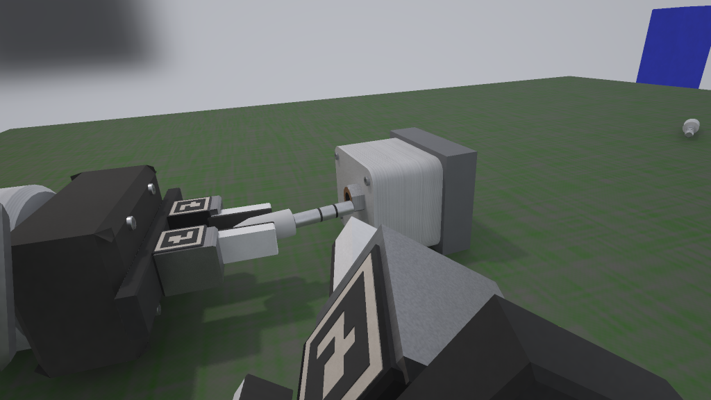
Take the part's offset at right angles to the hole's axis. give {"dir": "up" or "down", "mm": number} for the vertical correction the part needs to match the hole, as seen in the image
{"dir": "up", "mm": 3.8}

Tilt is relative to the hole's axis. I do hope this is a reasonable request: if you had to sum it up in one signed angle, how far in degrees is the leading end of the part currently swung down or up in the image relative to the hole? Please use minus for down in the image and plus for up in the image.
+3°

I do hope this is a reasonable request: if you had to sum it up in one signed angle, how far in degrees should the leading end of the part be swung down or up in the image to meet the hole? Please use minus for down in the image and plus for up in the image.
-3°

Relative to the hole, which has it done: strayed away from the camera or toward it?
toward

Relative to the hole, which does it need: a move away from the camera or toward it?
away

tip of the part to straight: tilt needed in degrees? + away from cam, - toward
-5°
